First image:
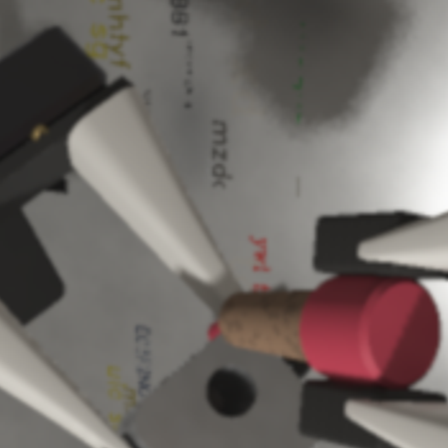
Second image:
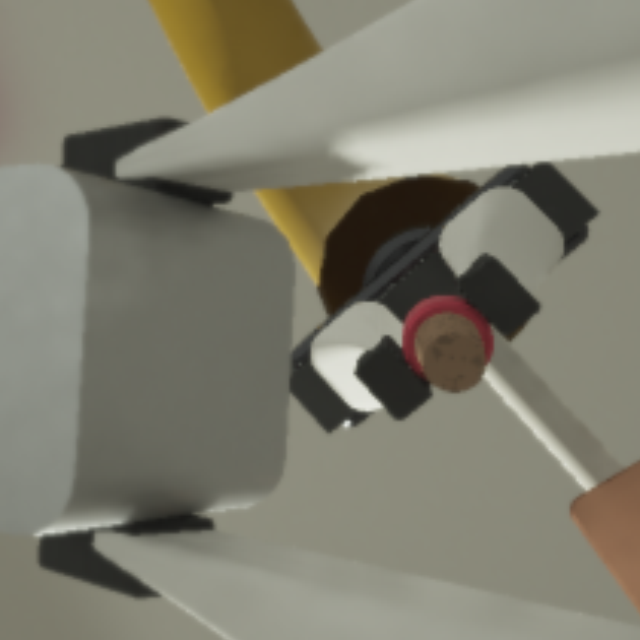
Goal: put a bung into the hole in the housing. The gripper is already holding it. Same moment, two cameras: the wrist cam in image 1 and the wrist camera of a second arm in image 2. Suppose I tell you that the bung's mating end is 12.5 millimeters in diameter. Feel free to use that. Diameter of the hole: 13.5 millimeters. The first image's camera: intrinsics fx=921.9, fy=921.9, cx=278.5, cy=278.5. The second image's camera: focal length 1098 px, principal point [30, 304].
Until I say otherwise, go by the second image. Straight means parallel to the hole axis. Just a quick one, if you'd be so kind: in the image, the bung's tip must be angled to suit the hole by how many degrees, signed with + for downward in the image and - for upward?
-7°

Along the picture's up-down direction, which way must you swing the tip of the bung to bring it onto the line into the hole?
Upward

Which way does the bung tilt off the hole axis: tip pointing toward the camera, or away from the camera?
toward

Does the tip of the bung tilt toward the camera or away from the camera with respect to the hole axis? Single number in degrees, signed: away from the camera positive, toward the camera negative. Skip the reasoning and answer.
-23

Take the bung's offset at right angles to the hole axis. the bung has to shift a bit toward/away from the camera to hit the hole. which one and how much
away, 13 mm

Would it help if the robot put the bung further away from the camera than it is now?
Yes

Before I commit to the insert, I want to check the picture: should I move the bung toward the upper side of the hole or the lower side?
Move it toward the upper side in the picture.

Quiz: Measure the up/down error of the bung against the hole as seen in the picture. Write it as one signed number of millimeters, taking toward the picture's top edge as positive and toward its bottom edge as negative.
-2 mm
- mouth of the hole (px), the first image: [231, 391]
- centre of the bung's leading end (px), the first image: [242, 319]
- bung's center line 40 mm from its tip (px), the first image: [382, 331]
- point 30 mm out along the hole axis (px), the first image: [259, 378]
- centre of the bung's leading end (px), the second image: [454, 363]
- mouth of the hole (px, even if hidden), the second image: [211, 327]
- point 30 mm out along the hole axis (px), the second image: [307, 337]
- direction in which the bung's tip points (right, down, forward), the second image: [-0.32, 0.09, -0.94]
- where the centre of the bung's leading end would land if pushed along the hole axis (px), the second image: [293, 350]
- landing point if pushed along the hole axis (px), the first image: [189, 359]

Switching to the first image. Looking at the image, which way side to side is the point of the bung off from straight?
Left

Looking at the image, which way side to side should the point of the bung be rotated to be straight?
Right

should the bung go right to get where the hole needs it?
yes

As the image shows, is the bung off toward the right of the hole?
No
